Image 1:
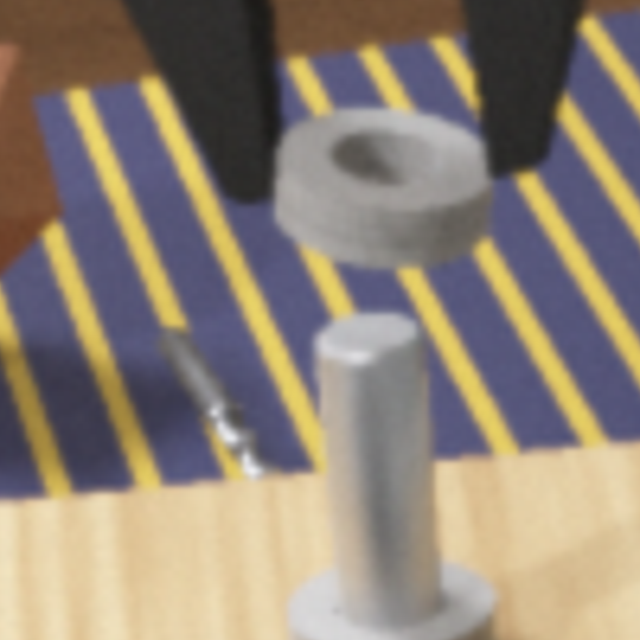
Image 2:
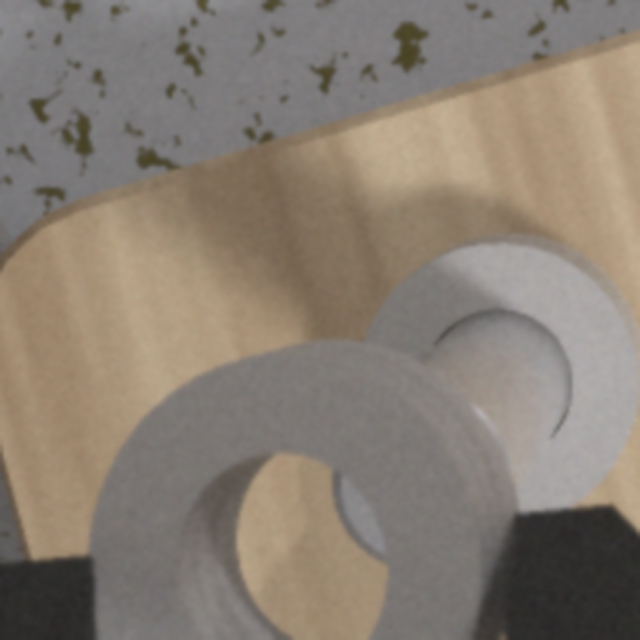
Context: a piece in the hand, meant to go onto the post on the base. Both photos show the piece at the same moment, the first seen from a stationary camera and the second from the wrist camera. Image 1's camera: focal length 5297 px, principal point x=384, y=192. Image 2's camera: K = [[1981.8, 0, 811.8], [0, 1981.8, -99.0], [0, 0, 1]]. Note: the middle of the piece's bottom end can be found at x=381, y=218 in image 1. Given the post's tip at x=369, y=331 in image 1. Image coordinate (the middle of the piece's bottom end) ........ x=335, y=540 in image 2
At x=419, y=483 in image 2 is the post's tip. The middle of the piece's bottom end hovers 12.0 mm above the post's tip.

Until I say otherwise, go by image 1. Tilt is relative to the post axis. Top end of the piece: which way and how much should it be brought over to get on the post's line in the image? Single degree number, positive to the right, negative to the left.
-9°
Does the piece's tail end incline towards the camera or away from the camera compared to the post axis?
towards
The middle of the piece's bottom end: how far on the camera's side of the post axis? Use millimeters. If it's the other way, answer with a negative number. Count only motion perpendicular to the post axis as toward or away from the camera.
+0.4
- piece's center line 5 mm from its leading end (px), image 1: x=386, y=172
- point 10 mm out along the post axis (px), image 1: x=361, y=237
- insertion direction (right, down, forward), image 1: [0.07, 0.92, 0.39]
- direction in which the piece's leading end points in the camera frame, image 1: [-0.10, 0.88, 0.47]
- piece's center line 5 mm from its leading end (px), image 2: x=294, y=561
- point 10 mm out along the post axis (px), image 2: x=383, y=528
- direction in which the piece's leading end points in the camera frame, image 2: [0.18, 0.10, 0.98]
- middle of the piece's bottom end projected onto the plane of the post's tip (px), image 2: x=384, y=484
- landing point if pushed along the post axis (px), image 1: x=389, y=332
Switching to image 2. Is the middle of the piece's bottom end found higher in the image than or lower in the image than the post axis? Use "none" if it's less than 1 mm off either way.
none
